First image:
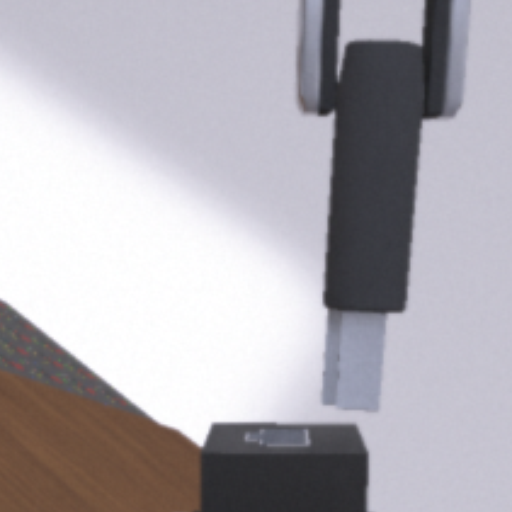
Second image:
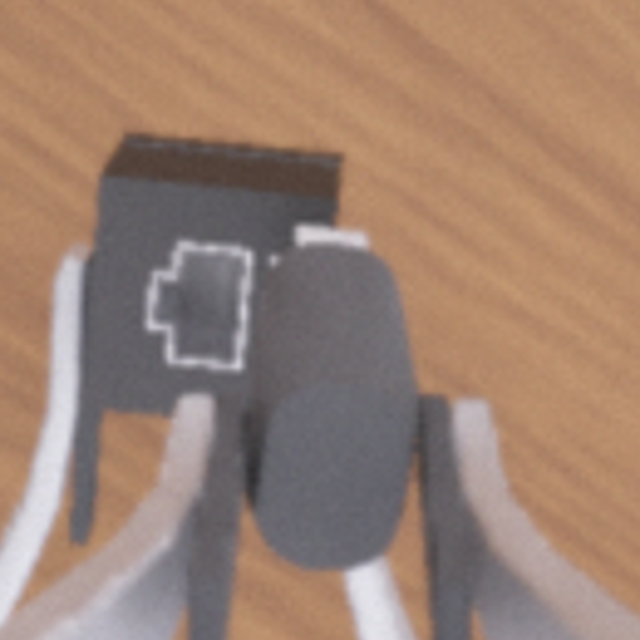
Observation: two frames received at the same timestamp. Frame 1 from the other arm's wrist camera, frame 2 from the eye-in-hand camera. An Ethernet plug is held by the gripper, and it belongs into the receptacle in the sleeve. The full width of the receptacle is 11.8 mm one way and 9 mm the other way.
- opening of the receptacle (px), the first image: (284, 437)
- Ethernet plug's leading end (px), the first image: (356, 404)
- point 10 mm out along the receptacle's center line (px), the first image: (284, 372)
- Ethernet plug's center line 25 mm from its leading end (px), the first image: (368, 241)
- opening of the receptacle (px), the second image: (208, 306)
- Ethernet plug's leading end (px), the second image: (323, 286)
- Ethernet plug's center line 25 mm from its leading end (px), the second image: (327, 365)
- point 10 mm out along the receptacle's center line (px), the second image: (200, 335)
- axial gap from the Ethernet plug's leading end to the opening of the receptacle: 4 mm
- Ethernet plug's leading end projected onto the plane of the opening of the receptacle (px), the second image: (324, 274)
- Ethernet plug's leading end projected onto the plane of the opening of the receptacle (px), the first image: (355, 432)
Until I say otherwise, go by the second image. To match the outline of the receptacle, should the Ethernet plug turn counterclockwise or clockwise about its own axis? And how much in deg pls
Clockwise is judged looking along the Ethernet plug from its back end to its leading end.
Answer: 2° counterclockwise
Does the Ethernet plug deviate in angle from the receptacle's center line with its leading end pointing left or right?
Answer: left
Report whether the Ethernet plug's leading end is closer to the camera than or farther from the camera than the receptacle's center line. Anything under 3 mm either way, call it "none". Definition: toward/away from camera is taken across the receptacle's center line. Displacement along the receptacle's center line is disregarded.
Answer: closer
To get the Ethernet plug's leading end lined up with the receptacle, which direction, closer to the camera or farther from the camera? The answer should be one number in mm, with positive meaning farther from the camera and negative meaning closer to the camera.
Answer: 6
